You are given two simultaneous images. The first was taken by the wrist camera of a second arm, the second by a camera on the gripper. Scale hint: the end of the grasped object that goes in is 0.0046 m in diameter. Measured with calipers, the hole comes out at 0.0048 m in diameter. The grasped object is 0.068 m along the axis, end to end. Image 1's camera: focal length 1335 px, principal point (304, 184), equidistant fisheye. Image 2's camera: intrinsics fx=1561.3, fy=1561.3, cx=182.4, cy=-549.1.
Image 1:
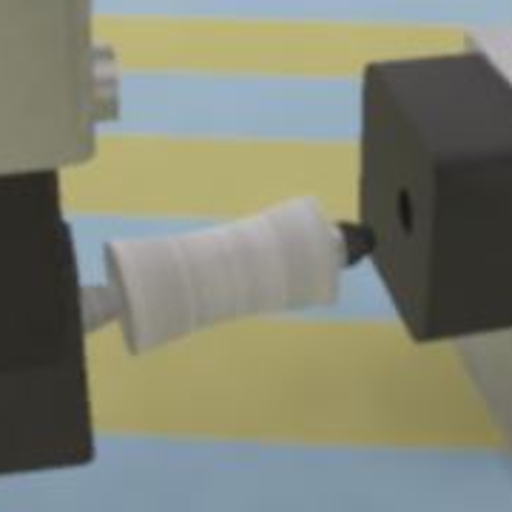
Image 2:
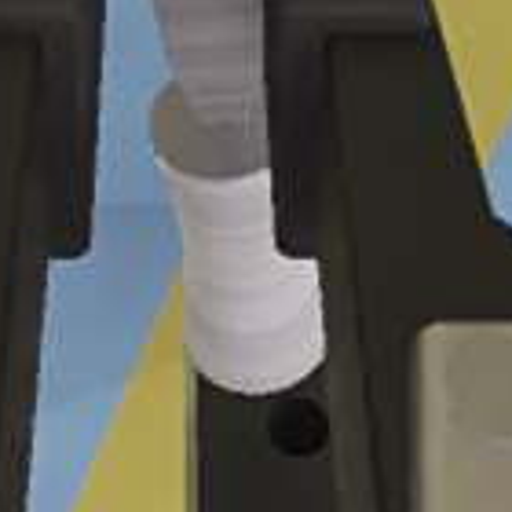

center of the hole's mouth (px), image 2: (298, 426)
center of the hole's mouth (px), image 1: (405, 211)
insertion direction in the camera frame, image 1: [0.97, -0.12, 0.21]
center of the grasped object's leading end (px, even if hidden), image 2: (266, 377)
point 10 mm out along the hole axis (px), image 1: (306, 224)
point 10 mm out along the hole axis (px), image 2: (302, 333)
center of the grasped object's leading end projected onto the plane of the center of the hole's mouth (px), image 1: (412, 232)
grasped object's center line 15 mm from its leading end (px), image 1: (223, 274)
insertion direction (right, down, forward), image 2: [0.00, 0.92, 0.40]
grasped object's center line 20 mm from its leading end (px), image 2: (235, 172)
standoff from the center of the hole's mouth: 4.2 mm

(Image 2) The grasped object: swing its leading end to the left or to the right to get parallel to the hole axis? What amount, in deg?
8 deg left

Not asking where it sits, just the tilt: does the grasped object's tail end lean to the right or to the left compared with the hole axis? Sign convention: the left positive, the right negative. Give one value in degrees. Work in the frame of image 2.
8
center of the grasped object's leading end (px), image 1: (371, 237)

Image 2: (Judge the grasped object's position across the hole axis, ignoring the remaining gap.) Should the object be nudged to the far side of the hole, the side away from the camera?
No
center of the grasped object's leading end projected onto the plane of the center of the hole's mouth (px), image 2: (265, 414)

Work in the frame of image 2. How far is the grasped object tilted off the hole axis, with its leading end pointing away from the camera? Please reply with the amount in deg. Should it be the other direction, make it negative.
-1

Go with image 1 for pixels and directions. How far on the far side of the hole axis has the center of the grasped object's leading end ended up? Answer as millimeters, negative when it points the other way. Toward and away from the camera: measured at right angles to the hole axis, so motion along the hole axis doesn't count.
-1.5

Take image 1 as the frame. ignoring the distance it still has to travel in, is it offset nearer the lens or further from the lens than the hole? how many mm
nearer the lens, 1.5 mm

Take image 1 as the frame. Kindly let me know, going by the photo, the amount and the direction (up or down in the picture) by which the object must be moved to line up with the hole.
Up, 2.1 mm

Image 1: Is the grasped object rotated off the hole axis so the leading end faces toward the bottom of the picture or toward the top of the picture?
up

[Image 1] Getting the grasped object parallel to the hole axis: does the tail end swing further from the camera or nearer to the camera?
further

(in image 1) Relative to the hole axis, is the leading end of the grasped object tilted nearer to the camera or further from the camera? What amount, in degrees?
5 deg further
